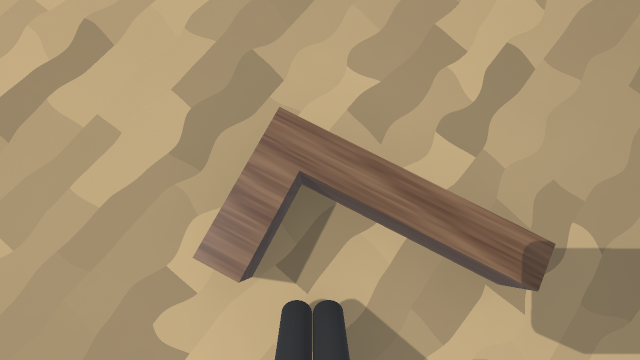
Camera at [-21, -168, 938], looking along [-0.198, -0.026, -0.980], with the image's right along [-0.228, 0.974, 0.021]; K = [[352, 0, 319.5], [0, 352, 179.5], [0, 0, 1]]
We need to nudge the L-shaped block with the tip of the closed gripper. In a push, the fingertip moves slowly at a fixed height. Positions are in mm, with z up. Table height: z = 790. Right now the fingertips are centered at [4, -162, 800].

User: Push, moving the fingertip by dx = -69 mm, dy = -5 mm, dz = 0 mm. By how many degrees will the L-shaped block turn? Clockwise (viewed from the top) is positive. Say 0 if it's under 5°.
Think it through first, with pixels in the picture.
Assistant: The push goes from [312, 323] to [340, 145].
In the picture, it goes mostly up.
The center of mass is at [354, 204].
The push's line passes left of the center of mass.
Pushing up, left of the center of mass, turns it clockwise.
Answer: 12
